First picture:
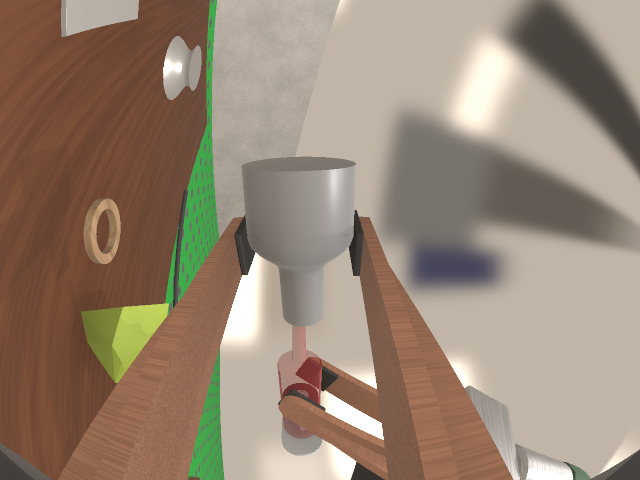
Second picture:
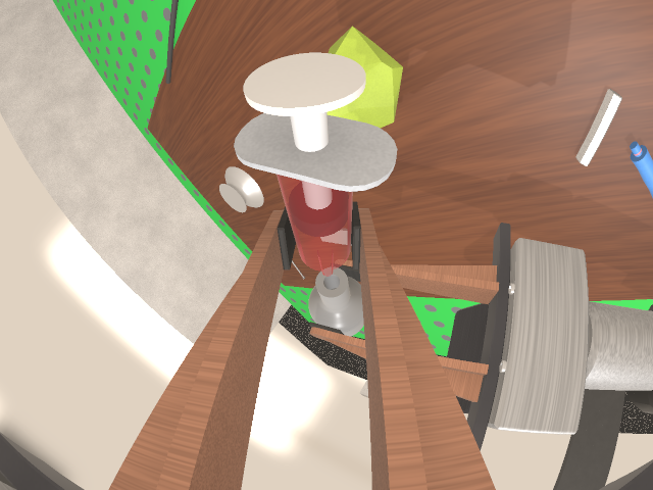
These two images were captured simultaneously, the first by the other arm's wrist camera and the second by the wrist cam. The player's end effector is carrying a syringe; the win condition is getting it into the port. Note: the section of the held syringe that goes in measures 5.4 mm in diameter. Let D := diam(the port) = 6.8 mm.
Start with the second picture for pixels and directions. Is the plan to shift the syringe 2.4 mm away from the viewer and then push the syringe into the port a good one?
Not yet. That move goes the wrong way. Swing the syringe's tail end 4 degrees to the left, pivoting on its tip. Move the syringe 2.4 mm toward the viewer. Then push it straight in.

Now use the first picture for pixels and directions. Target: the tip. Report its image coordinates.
(298, 323)

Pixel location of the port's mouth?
(303, 313)

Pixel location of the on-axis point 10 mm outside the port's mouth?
(304, 335)

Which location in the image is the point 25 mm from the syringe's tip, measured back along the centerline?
(299, 372)

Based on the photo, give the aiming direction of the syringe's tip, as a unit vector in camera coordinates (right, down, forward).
[0.02, -0.94, -0.33]

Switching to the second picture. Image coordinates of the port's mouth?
(331, 281)

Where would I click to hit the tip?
(327, 271)

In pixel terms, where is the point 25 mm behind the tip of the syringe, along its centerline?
(323, 239)

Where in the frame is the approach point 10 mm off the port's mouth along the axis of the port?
(328, 272)

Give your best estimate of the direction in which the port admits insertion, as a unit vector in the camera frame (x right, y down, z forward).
[0.12, 0.48, 0.87]

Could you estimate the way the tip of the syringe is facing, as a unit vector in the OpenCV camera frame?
[0.05, 0.48, 0.87]

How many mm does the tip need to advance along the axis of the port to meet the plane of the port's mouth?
5.8 mm

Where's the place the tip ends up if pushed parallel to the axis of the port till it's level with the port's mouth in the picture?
(329, 277)

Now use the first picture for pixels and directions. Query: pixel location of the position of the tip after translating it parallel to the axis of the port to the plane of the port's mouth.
(298, 310)

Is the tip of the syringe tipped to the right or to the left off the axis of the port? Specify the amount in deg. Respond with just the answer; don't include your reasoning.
right, 2 degrees

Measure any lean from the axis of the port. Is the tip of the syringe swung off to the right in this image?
Yes.
